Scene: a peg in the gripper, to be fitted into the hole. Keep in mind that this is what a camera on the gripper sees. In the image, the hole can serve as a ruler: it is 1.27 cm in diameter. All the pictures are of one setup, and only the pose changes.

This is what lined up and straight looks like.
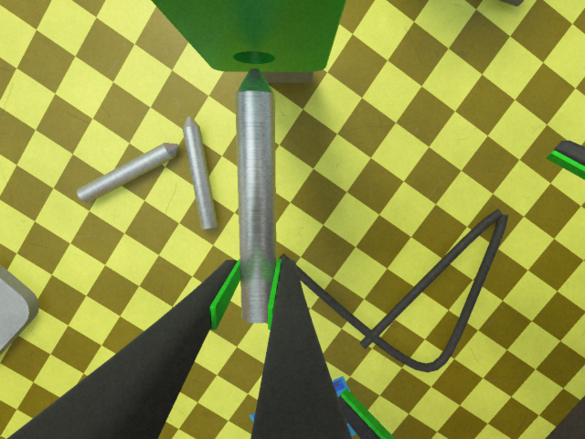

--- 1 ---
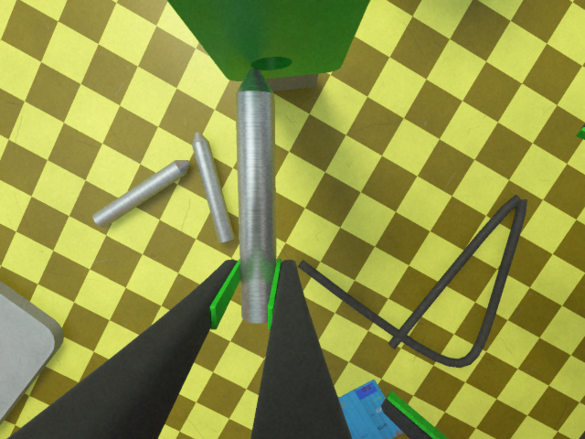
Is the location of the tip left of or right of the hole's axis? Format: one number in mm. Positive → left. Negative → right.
5.3
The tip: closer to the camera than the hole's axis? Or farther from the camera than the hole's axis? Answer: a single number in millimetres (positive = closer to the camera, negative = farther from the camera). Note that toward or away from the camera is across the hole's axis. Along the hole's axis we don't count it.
-1.4

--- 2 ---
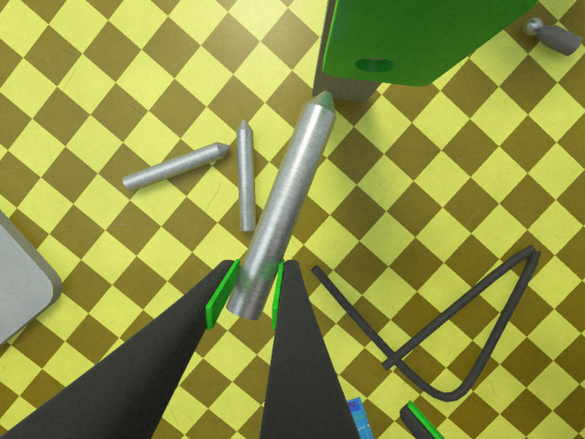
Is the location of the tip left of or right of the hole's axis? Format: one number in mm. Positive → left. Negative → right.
14.2
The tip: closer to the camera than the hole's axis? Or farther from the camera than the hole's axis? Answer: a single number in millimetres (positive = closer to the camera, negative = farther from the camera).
-5.2

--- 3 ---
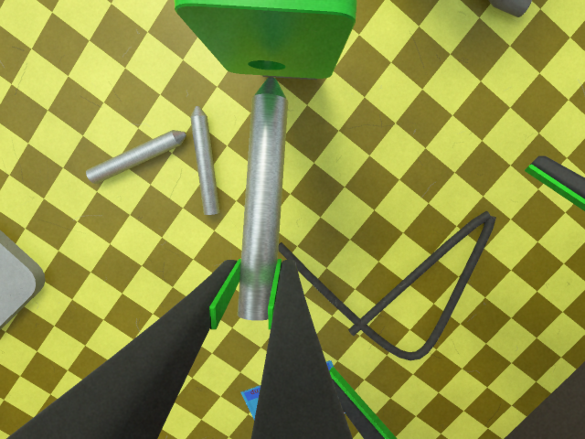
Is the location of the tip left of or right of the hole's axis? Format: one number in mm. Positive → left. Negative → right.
-1.8
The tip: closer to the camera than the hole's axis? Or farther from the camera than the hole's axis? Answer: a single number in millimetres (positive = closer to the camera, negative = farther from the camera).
0.3

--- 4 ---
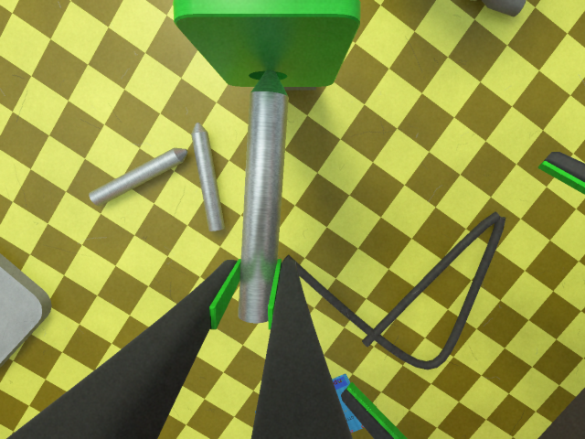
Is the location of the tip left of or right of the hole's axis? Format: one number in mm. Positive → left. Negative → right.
-0.9
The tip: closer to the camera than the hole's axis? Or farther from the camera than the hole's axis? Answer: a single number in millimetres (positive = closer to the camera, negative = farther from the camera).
7.0

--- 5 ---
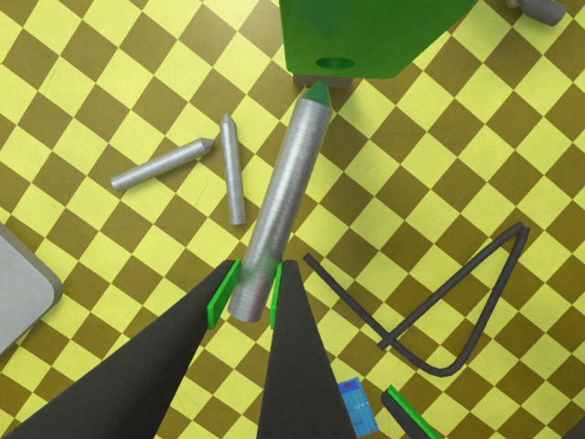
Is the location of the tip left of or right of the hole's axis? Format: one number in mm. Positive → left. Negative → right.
3.5
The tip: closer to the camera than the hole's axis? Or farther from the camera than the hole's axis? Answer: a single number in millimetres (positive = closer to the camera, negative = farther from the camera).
3.8

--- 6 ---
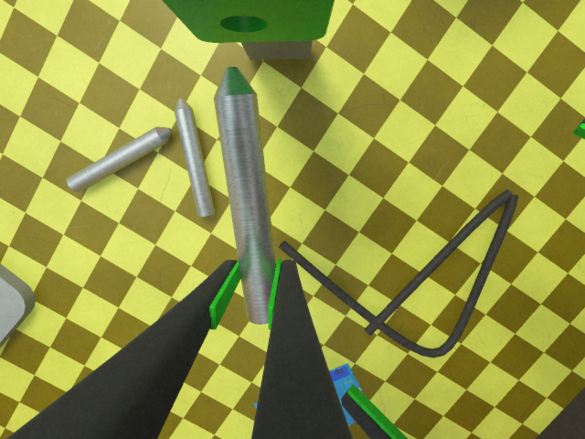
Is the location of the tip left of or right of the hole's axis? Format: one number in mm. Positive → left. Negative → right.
4.0
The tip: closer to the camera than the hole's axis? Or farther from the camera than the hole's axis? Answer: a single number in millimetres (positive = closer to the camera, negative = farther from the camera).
-0.9

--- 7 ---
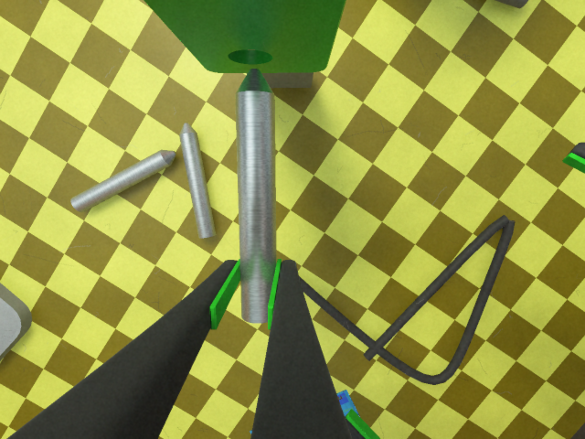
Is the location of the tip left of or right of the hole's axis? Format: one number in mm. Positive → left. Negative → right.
-1.1
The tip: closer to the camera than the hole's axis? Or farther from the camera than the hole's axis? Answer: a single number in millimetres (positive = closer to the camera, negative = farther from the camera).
-6.5
